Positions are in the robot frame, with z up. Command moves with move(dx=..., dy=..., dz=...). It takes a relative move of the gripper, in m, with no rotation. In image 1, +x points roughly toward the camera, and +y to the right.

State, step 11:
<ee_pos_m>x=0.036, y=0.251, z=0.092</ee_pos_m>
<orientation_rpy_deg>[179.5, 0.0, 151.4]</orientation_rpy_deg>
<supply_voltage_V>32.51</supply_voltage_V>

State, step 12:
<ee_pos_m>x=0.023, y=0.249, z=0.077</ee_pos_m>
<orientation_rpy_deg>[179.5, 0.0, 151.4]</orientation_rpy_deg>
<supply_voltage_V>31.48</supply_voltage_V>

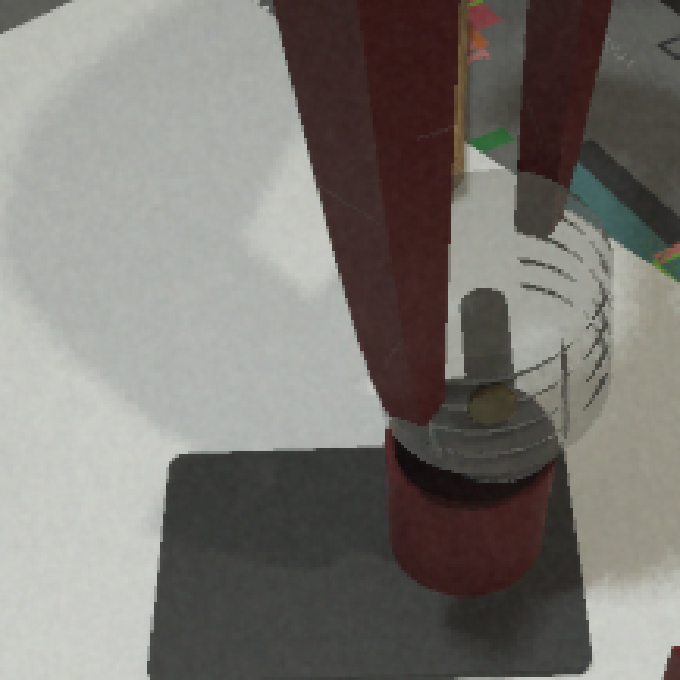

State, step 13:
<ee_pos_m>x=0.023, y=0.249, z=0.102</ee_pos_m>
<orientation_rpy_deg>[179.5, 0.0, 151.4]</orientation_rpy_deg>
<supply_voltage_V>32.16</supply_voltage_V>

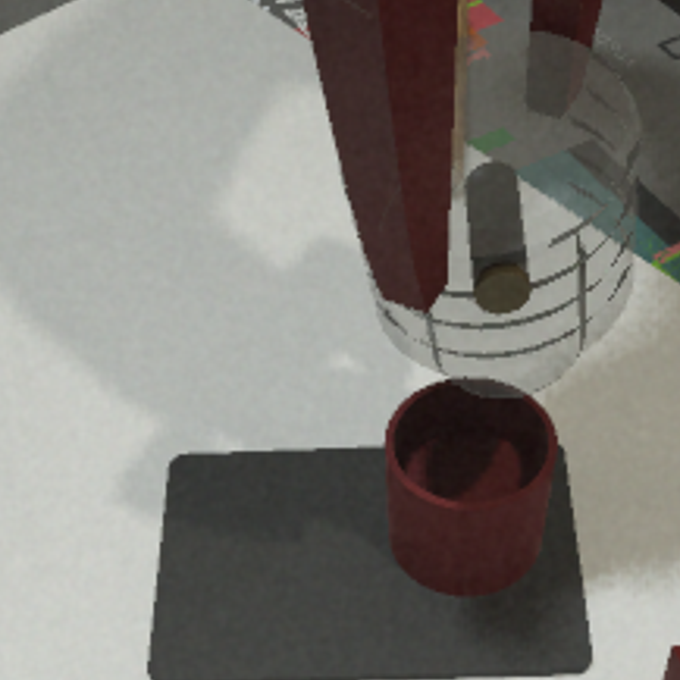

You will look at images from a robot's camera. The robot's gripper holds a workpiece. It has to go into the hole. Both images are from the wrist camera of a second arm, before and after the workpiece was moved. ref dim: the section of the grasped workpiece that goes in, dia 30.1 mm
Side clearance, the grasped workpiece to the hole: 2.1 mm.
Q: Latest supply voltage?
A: 32.16 V
